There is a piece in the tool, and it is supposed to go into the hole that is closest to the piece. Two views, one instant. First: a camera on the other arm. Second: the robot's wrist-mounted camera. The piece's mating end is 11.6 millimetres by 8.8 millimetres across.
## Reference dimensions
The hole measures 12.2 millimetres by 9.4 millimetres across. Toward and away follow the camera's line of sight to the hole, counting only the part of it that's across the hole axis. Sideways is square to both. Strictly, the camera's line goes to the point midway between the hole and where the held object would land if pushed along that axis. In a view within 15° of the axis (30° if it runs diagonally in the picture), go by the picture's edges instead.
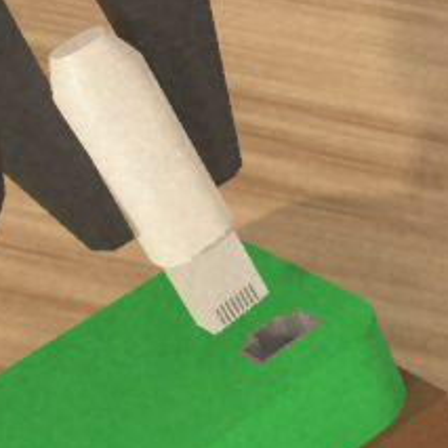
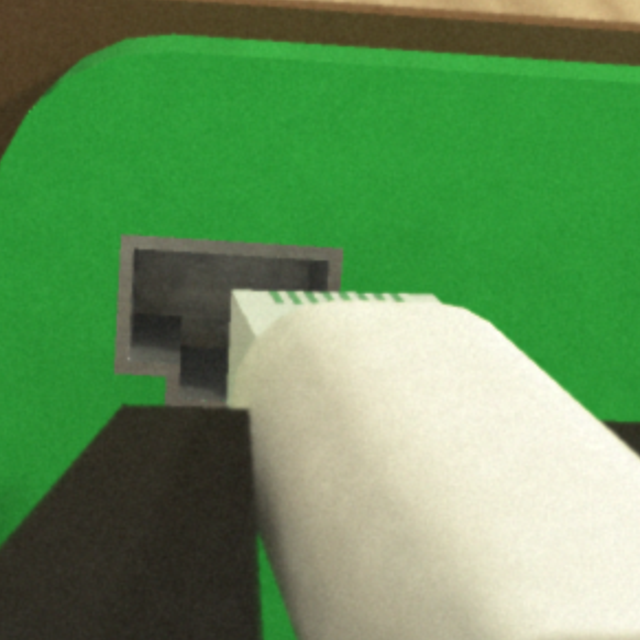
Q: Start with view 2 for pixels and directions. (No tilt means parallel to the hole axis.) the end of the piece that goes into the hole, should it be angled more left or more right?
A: right

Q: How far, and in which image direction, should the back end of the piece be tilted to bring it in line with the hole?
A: 5° to the left

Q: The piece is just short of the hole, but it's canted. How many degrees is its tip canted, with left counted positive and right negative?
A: +5°

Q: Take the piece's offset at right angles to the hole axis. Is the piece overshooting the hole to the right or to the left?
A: right

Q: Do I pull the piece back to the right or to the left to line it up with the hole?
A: left

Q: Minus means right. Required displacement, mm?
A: 5.6 mm
